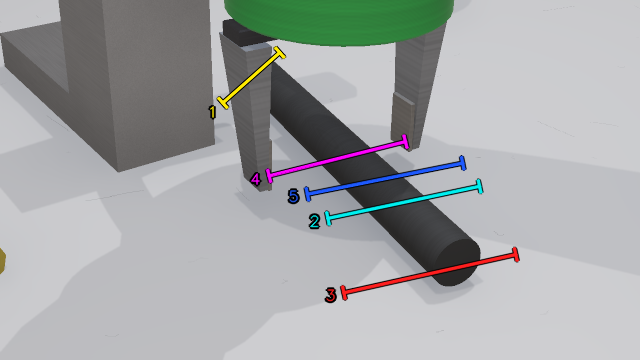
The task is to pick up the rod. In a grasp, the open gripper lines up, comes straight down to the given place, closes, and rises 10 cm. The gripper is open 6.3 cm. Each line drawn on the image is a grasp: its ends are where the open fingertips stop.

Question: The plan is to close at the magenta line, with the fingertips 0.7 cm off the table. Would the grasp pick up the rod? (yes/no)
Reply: yes
